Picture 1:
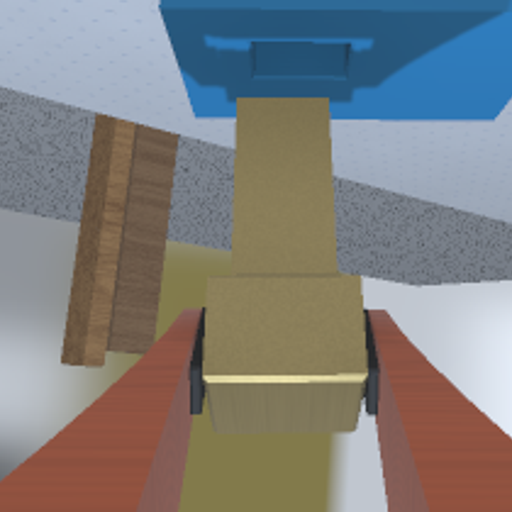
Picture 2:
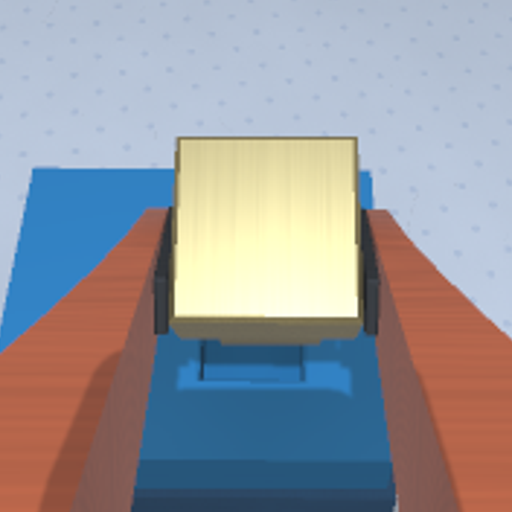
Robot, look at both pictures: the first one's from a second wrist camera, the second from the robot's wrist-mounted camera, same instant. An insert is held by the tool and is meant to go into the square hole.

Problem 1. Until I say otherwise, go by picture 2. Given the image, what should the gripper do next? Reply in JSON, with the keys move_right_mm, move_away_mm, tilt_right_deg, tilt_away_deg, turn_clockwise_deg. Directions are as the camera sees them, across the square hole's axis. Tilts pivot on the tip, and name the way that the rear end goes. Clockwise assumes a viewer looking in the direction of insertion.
{"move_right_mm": -4.4, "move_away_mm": -0.2, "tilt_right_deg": 1, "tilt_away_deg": 21, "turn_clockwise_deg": 0}
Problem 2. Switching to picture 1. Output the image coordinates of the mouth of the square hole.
[300, 61]
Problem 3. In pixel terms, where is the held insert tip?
[282, 122]
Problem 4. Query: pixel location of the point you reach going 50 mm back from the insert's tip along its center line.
[284, 300]
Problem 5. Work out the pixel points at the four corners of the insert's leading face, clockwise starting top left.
[241, 97], [323, 97], [320, 146], [244, 146]
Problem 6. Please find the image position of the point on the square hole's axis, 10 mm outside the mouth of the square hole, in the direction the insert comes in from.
[300, 98]
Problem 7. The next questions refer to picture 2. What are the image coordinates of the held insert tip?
[270, 295]
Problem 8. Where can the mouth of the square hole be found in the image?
[252, 330]
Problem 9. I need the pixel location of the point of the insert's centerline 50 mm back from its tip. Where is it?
[268, 254]
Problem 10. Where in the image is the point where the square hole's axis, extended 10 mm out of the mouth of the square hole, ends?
[252, 310]
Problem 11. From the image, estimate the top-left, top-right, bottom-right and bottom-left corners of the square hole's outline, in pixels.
[204, 285], [301, 286], [303, 379], [199, 378]
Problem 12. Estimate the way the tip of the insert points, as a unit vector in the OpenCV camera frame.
[0.01, 0.38, 0.92]
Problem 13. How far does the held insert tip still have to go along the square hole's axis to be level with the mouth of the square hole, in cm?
1.65 cm
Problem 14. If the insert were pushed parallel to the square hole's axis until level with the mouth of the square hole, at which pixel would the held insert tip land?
[270, 330]
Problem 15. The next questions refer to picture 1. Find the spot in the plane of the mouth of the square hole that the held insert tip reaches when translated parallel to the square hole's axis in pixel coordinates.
[283, 62]
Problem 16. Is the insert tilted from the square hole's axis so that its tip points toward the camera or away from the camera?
away
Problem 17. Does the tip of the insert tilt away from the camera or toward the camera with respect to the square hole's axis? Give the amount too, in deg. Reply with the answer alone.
away, 21 degrees
